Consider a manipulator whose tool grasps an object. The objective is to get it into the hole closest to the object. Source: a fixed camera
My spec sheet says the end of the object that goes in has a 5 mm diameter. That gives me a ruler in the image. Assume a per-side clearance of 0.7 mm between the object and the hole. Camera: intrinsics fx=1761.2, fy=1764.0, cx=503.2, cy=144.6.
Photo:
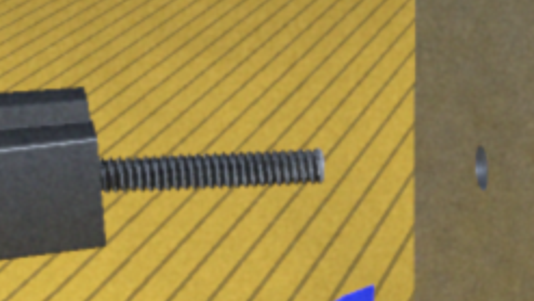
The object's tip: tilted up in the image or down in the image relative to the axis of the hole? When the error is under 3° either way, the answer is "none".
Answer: none
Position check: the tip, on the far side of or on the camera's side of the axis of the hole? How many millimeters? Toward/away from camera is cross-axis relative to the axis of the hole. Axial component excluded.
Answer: 3 mm to the camera's side
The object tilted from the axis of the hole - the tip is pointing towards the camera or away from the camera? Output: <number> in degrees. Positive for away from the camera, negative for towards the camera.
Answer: 2
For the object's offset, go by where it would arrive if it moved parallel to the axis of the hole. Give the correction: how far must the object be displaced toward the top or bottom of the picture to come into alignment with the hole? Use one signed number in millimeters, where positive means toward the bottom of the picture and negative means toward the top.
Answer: +2 mm
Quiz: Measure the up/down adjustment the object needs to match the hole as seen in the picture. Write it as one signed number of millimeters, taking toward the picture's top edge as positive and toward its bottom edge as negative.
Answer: -2 mm
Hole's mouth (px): (481, 167)
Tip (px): (321, 166)
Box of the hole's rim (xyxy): [475, 144, 488, 190]
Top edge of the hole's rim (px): (480, 144)
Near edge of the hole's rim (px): (487, 167)
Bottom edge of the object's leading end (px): (321, 184)
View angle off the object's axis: 78°
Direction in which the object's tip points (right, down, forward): [0.95, -0.04, 0.31]
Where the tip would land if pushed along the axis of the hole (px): (486, 154)
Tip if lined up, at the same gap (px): (317, 179)
